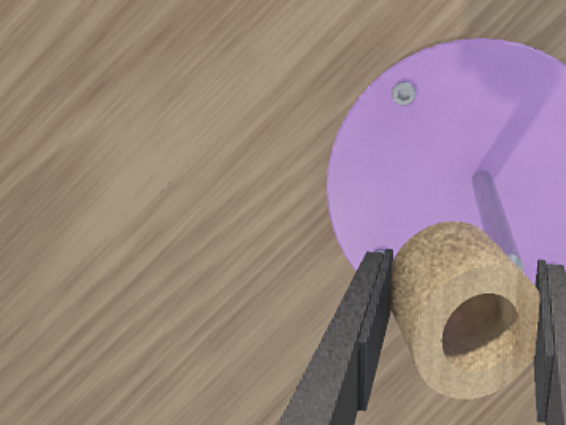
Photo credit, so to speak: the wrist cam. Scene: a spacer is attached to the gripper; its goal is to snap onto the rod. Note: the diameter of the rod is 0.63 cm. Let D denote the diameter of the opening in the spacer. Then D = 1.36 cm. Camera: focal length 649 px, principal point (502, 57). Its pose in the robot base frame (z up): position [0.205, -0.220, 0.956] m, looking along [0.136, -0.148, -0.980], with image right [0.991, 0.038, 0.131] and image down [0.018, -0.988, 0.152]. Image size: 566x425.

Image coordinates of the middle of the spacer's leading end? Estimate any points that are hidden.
(444, 277)

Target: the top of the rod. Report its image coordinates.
(509, 271)

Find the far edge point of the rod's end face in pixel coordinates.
(510, 280)

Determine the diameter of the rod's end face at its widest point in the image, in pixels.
20 px

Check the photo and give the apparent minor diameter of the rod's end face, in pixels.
18 px

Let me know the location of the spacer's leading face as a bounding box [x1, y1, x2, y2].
[386, 220, 499, 334]

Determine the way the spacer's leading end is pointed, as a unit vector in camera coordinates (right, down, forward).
[-0.38, -0.13, 0.92]

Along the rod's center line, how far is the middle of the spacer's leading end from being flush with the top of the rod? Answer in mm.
4.8 mm

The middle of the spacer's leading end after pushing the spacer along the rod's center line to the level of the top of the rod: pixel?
(443, 266)

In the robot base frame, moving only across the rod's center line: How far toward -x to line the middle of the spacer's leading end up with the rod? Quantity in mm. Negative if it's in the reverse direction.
-13.3

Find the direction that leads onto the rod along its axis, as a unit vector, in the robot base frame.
[0.00, 0.00, -1.00]

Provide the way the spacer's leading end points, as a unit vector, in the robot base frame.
[-0.25, -0.02, -0.97]

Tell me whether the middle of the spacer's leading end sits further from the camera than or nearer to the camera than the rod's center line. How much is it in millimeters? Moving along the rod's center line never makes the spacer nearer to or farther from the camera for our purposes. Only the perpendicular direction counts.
nearer, 4.3 mm

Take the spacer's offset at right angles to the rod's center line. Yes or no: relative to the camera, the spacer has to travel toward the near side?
No

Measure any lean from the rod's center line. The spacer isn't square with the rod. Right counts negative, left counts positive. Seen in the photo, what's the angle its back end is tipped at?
-14°

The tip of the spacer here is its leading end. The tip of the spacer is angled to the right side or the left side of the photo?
It is angled to the left side.

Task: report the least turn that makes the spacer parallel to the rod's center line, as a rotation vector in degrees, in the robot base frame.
[1, -15, 0]
